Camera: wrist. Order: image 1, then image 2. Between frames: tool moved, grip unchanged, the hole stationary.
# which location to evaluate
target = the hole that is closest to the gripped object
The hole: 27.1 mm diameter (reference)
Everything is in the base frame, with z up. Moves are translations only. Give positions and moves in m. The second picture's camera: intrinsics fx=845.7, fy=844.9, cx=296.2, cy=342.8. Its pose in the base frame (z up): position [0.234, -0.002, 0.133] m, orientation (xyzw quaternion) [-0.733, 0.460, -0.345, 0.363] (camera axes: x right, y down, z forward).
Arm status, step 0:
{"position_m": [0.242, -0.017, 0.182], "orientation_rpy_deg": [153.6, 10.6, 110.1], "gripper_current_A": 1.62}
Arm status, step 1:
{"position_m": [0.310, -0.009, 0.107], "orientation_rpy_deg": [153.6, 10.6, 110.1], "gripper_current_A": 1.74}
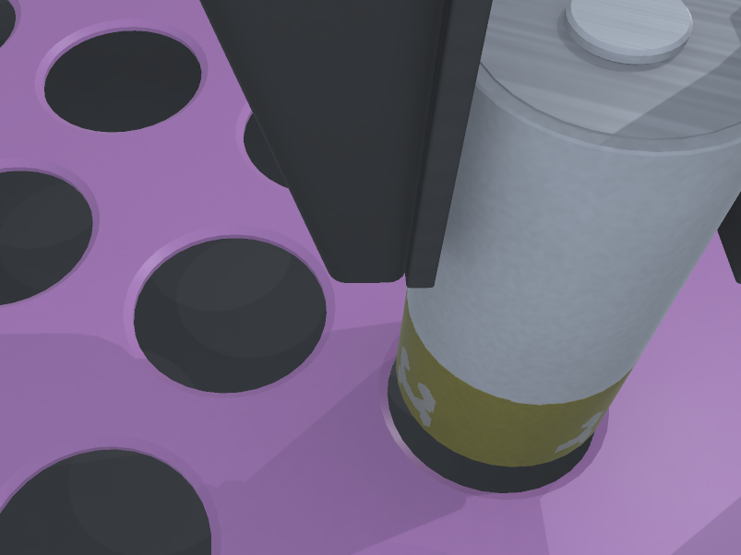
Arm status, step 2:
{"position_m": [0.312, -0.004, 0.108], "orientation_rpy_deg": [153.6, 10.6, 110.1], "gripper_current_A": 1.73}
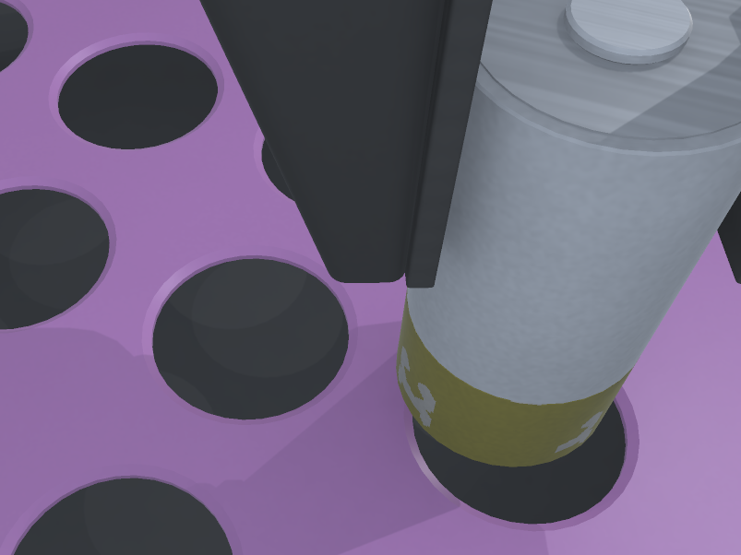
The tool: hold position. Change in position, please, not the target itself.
[0.000, 0.000, 0.000]
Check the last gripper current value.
1.73 A
